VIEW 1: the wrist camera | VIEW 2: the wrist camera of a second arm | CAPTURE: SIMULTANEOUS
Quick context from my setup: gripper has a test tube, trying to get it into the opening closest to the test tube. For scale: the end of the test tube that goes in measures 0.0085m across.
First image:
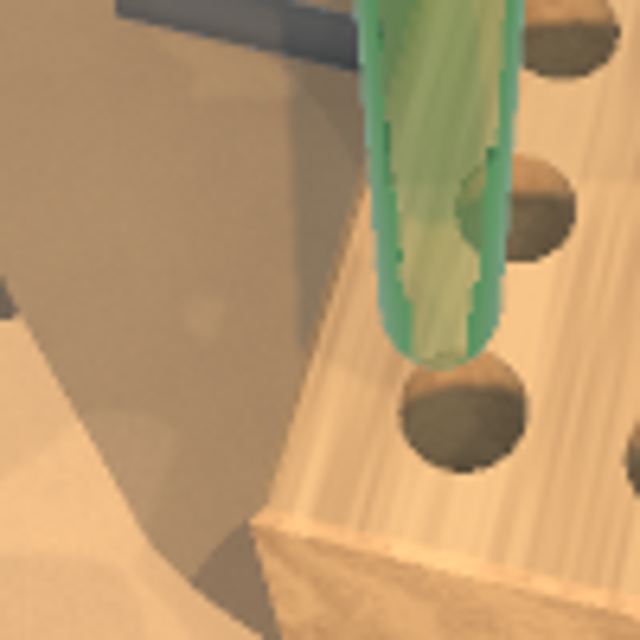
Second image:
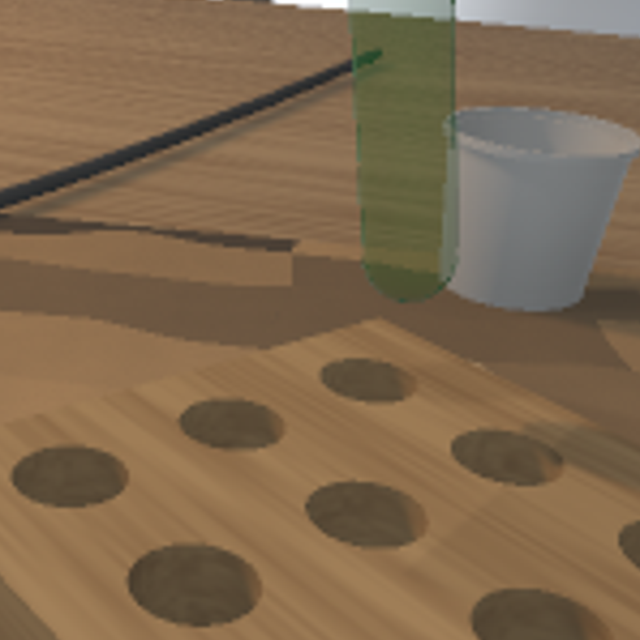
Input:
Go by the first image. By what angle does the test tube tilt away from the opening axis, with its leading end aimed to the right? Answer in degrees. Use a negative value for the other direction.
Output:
-2
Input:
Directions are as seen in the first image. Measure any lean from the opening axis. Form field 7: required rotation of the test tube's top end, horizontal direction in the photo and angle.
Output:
Left, 2°
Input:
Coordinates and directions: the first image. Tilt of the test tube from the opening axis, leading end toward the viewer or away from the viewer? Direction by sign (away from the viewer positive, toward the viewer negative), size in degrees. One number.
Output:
10
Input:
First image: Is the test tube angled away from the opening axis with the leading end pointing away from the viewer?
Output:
Yes
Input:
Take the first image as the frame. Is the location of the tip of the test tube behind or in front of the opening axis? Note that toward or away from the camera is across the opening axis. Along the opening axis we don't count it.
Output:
Behind
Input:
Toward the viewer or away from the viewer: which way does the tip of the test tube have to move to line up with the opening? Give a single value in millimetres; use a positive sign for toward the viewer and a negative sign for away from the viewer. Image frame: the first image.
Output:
3
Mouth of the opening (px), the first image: [463, 409]
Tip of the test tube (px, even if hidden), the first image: [440, 322]
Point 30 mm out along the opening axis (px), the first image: [444, 200]
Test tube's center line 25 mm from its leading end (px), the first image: [440, 200]
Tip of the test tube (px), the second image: [411, 299]
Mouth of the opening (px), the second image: [368, 380]
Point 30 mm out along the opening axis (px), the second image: [416, 62]
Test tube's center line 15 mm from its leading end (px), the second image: [406, 136]
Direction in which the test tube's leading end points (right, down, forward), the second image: [0.12, 0.90, 0.41]
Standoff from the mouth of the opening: 9 mm
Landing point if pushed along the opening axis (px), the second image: [397, 383]
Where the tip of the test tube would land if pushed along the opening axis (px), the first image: [445, 378]
